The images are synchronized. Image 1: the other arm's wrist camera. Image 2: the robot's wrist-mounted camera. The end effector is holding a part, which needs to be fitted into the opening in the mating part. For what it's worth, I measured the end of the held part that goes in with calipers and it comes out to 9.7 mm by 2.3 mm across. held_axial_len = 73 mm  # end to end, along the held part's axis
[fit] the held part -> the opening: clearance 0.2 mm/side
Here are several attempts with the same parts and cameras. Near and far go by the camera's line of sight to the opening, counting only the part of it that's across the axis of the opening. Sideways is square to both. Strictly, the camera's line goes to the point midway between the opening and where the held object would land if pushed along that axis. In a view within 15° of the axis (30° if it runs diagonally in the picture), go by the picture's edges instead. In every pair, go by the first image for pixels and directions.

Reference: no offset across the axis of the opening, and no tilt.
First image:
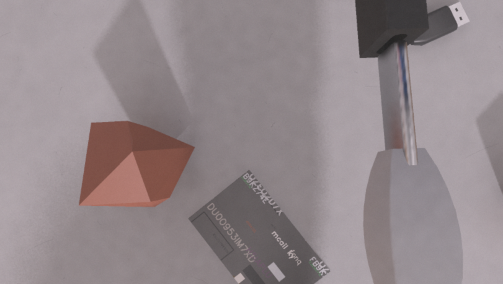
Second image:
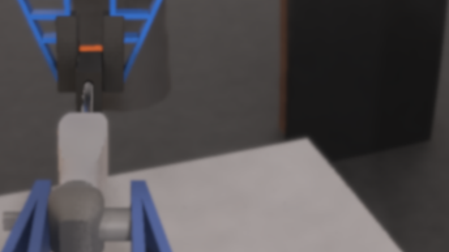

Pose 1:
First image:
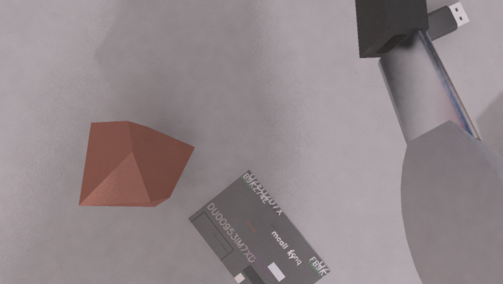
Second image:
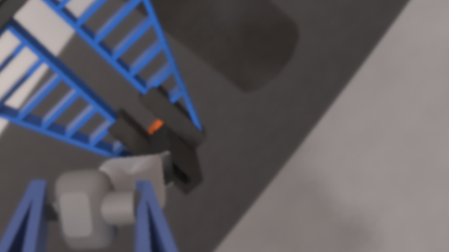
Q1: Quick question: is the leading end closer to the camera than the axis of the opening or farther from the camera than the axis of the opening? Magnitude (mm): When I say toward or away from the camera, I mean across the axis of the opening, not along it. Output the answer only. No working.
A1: 4 mm closer
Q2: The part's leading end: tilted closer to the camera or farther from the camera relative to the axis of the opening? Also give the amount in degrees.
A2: 24° farther
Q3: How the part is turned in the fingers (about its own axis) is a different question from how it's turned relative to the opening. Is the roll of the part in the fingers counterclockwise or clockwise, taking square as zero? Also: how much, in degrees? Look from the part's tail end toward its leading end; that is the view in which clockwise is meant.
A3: 7° counterclockwise

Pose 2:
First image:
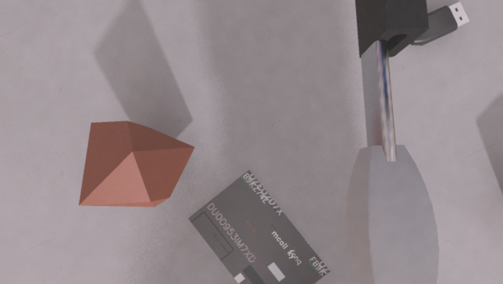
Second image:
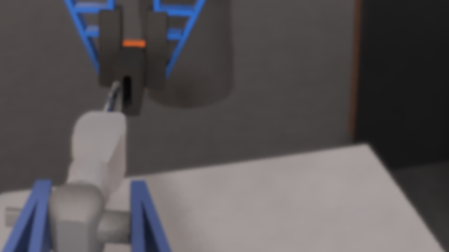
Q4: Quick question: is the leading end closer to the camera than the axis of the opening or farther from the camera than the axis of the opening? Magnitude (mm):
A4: 0 mm
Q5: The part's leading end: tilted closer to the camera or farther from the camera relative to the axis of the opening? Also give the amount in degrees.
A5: 0°
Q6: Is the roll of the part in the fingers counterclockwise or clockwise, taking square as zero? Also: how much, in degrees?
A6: 0°
